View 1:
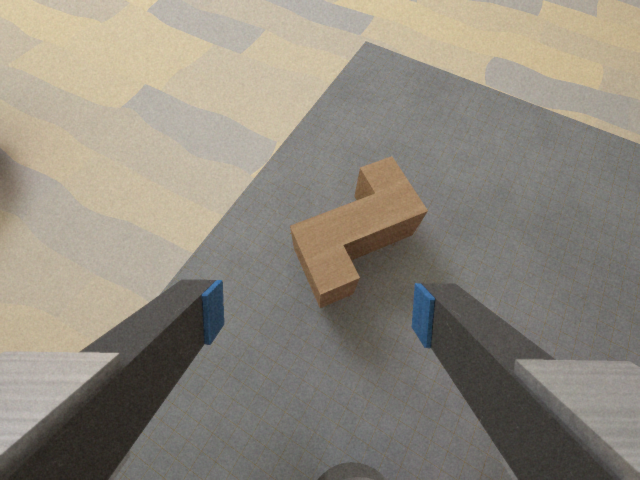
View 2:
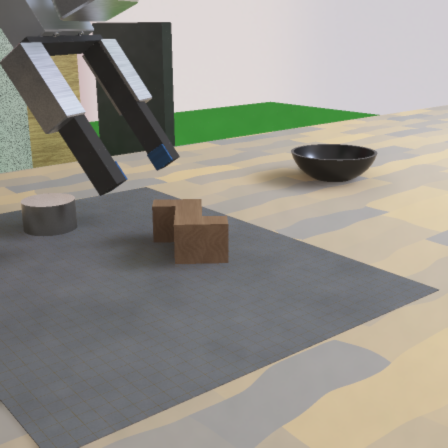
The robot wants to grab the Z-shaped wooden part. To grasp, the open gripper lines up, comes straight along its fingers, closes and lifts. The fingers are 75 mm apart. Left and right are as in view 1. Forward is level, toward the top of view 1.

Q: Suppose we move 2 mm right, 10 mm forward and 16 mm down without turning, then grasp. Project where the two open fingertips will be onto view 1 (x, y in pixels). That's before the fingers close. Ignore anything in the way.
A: [240, 289] and [405, 291]

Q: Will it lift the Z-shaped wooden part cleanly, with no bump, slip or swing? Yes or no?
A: No
